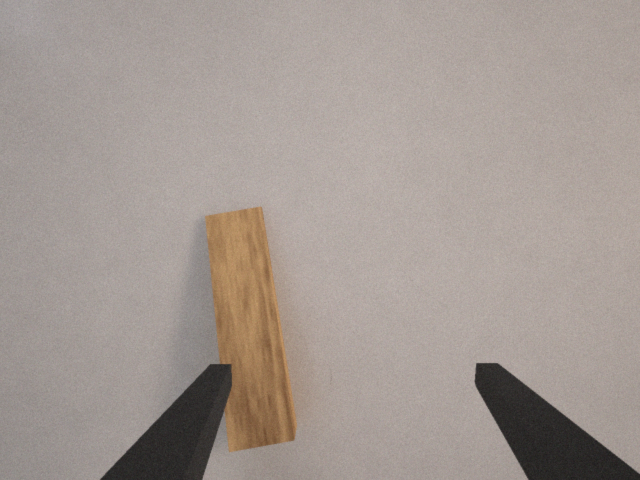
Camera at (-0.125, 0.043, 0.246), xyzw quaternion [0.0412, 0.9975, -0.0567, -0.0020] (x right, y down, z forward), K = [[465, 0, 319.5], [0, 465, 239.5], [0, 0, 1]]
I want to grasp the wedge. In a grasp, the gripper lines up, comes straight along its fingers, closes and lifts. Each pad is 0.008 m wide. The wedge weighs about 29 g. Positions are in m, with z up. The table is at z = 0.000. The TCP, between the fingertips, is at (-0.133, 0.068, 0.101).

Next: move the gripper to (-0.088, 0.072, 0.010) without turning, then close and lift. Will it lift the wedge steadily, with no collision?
Yes.

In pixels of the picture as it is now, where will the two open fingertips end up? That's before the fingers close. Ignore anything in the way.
(177, 357) and (326, 357)

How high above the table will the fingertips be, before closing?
0.010 m

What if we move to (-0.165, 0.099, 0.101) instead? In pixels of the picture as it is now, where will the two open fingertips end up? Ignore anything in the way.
(346, 469) and (595, 468)

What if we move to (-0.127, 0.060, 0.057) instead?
(236, 334) and (421, 333)

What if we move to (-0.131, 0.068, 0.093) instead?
(229, 370) and (461, 369)

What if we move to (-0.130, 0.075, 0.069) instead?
(241, 379) and (442, 378)

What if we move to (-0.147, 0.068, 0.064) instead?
(286, 354) and (480, 353)

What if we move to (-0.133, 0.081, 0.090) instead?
(240, 408) and (469, 407)

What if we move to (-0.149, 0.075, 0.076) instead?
(293, 379) and (502, 378)
